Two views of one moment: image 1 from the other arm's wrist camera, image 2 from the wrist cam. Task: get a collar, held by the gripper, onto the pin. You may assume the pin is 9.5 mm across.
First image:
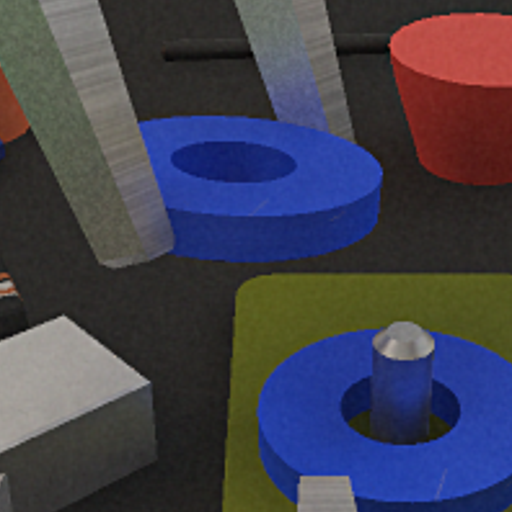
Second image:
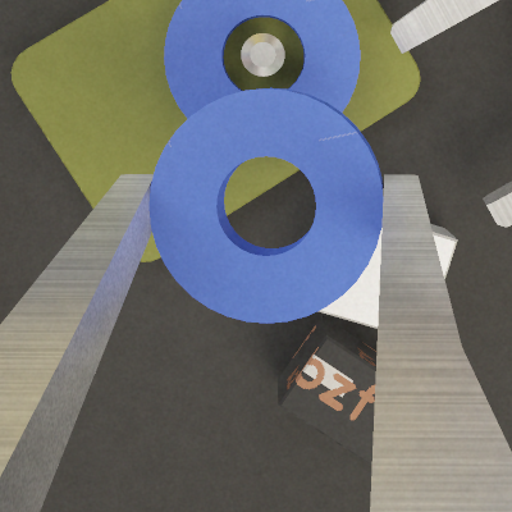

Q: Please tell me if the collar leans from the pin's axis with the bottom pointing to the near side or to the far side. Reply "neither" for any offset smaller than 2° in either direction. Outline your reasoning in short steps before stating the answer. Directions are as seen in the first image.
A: Bottom at (232, 204)
10 mm back along its center line: (234, 142)
If it were straight, that would be at (229, 145)
The difference has a component of 3.8 px to the far side
At about 2.92 px/mm, that's 3.8 / 2.92 = 1.3 mm
Its top leans asin(1.3 / 10) = 7° that way, so its bottom points to the near side
Final answer: Near side
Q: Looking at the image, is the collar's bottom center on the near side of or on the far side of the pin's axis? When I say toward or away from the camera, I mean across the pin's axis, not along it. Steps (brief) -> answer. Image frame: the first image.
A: Bottom at (232, 204), pin at (404, 331)
Gap along the axis ≈ 14.6 mm
Pushed straight on, it lands at (235, 284)
Its miss has a component of 46.2 px to the far side
Scale that way ≈ 3.46 px/mm
Offset = 46.2 / 3.46 = 13.4 mm
Final answer: Far side
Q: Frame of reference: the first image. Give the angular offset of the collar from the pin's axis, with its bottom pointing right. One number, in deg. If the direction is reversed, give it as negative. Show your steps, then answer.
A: Bottom at (232, 204)
10 mm back along its center line: (234, 142)
If it were straight, that would be at (229, 145)
The difference has a component of 4.5 px right
At about 6.67 px/mm, that's 4.5 / 6.67 = 0.7 mm
Its top leans asin(0.7 / 10) = 4° that way, so its bottom points left
Final answer: -4
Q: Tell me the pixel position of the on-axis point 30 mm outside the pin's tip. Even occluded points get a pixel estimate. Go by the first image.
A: (413, 153)
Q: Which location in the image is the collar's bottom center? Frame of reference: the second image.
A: (271, 200)
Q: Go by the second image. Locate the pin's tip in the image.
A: (262, 54)
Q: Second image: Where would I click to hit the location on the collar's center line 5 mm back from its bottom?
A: (267, 204)
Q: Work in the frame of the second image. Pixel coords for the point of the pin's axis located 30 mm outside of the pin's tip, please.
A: (260, 50)
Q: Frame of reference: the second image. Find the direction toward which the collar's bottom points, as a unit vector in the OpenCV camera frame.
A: [0.01, -0.01, 1.00]
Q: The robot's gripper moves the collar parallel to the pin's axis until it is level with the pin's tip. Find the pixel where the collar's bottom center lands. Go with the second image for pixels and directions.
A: (272, 191)
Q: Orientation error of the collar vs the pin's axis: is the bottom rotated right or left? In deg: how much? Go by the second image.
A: Right, 8°
